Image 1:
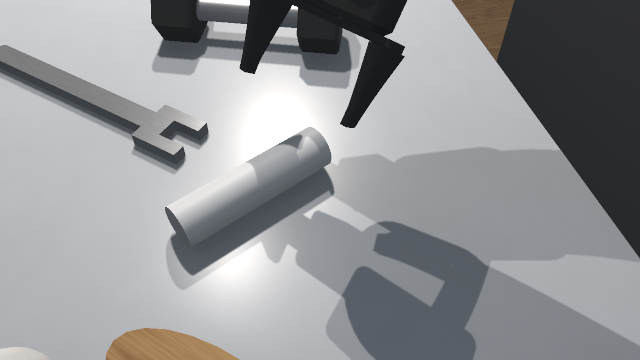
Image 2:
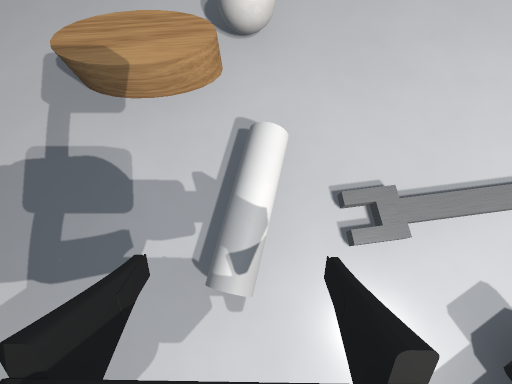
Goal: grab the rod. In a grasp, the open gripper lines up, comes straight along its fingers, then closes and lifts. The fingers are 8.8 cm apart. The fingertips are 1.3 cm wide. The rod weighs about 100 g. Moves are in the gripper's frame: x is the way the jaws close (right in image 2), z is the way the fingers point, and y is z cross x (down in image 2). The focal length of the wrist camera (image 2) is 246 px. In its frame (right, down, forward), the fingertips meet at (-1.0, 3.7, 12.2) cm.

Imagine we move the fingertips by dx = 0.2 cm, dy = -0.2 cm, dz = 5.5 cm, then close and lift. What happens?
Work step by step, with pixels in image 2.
Open fingertips: (182, 211) and (308, 212)
Their height above the table: 3.3 cm
Way in: clear.
The fingers overlap it by 0.6 cm from their tips.
They meet a corner or a slope.
That's too steep for friction to hold.
Answer: It slips out of the fingers as they lift.
